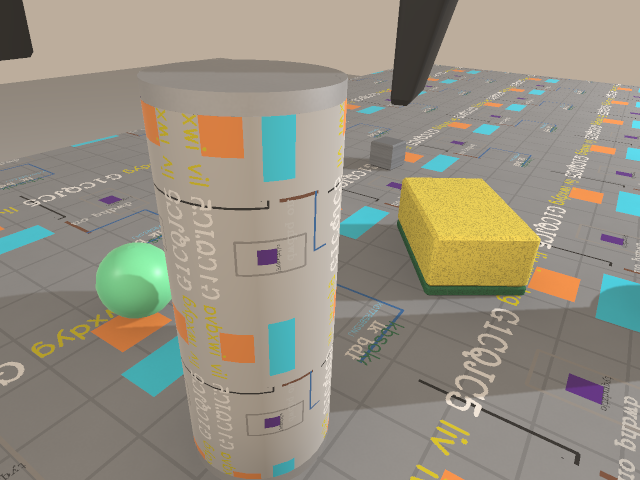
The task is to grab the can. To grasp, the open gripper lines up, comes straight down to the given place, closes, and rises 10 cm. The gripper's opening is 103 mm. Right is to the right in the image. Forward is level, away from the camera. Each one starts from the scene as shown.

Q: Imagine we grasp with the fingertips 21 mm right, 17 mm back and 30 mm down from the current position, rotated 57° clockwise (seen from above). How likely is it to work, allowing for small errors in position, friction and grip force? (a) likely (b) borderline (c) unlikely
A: c

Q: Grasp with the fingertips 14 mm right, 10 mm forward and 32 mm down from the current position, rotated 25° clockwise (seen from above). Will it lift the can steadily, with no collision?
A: Yes

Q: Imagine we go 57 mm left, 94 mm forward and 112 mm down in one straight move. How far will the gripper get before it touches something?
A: About 33 mm
